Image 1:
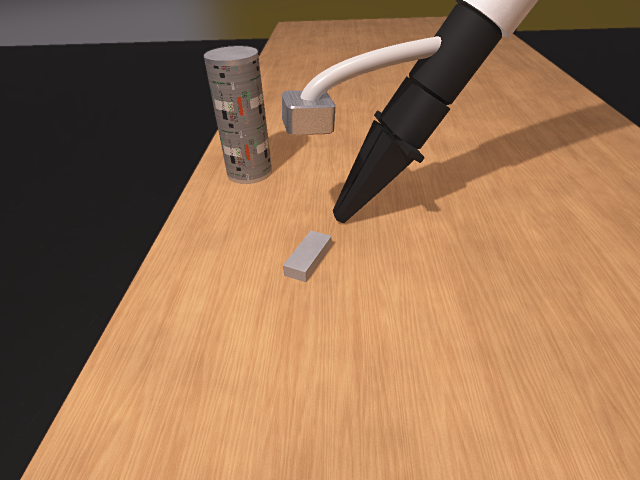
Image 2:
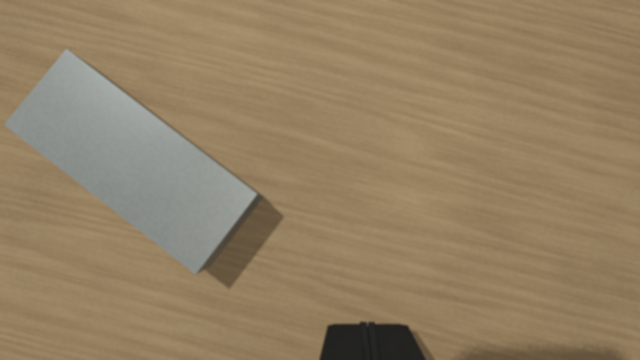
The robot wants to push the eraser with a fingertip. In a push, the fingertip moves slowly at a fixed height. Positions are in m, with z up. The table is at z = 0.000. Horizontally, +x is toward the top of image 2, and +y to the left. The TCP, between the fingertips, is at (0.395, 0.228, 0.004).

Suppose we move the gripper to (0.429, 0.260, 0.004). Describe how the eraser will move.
It slides, and turns counterclockwise by about 10° (seen from above).

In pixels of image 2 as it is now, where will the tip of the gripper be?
(224, 184)
